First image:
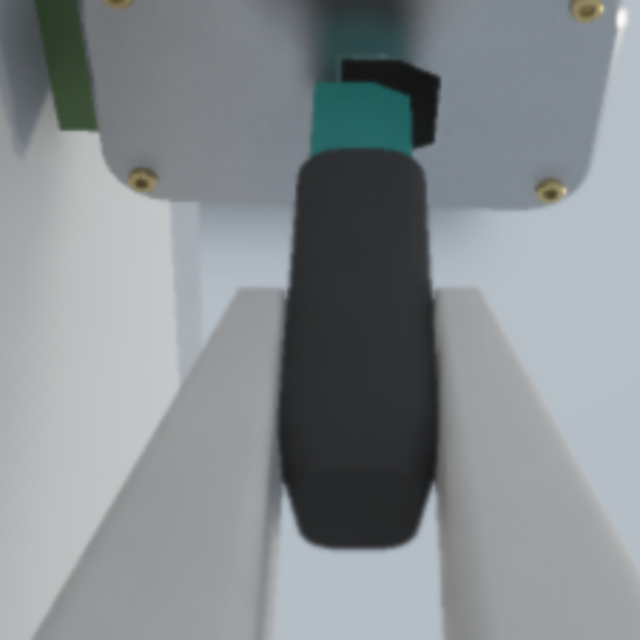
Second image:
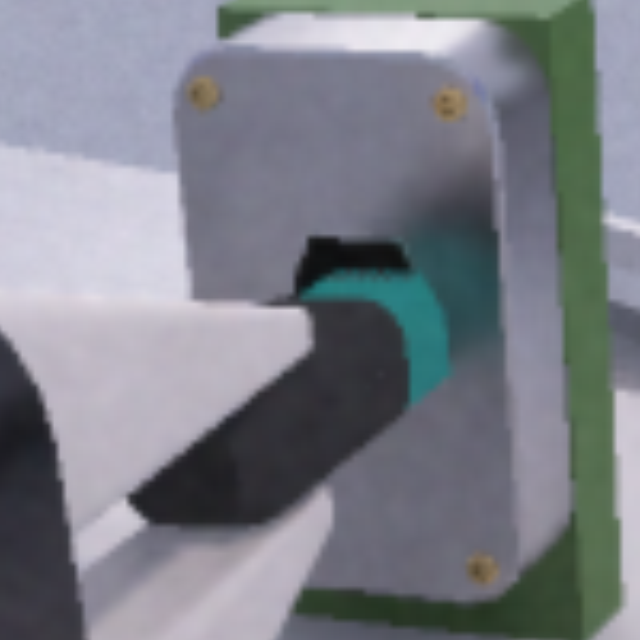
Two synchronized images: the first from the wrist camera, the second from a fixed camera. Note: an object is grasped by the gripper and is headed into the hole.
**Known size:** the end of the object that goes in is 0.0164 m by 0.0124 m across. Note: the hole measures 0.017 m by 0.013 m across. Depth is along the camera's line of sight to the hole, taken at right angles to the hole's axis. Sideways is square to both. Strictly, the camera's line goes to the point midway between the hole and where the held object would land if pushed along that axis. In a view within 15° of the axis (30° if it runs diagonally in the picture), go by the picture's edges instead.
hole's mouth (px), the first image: (389, 109)
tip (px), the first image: (362, 127)
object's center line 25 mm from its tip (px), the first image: (360, 276)
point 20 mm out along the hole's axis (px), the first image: (391, 223)
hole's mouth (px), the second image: (358, 292)
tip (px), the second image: (384, 322)
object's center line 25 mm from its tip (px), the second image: (291, 392)
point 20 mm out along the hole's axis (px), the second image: (283, 347)
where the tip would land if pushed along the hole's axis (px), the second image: (385, 321)
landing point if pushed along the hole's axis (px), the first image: (362, 126)
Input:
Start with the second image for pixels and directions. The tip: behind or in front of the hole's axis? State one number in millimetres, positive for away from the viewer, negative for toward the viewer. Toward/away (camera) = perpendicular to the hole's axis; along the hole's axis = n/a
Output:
-1
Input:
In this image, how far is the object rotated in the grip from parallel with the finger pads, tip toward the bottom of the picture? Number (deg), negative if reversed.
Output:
0
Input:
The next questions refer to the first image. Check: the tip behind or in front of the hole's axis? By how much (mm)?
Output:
3 mm behind
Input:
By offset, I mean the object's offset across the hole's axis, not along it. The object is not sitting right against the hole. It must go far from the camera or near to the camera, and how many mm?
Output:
Near to the camera, by 3 mm.
